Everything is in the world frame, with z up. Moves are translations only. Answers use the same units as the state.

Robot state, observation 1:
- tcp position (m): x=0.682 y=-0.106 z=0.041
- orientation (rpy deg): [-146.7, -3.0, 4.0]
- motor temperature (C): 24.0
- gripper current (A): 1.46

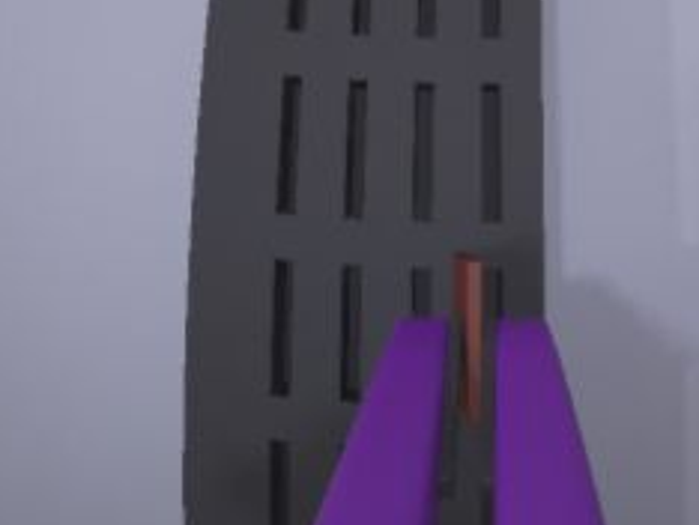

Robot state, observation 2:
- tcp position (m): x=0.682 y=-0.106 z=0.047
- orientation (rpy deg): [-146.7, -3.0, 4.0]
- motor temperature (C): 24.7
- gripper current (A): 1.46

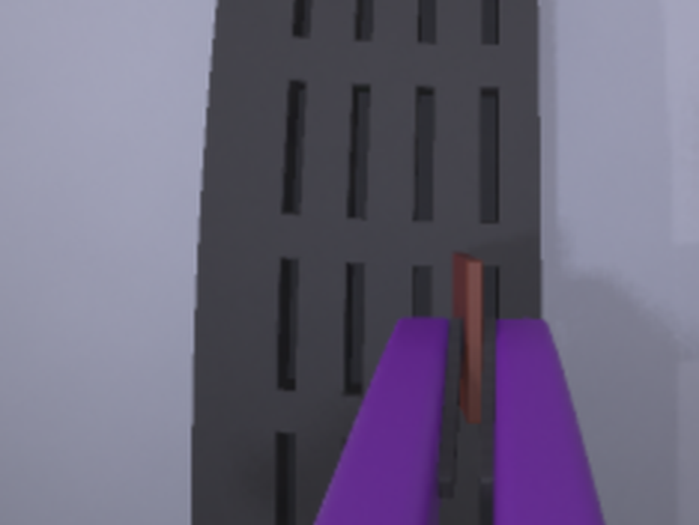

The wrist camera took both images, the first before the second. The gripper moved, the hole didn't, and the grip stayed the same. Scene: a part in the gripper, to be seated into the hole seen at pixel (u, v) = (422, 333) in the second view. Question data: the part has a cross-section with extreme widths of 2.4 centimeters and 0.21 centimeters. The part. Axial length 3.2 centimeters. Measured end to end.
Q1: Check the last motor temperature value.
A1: 24.7 C
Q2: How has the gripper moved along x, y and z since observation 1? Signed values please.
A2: x=0.000 y=0.000 z=0.006
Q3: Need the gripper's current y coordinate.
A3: -0.106
